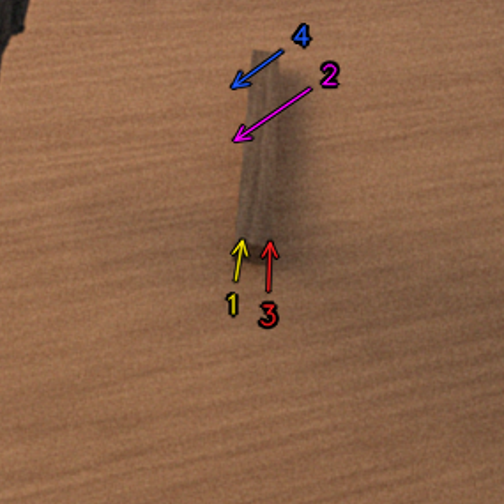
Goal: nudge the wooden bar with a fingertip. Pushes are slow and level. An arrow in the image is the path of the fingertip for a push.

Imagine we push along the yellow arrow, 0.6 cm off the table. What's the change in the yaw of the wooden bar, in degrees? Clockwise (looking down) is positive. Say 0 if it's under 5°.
0
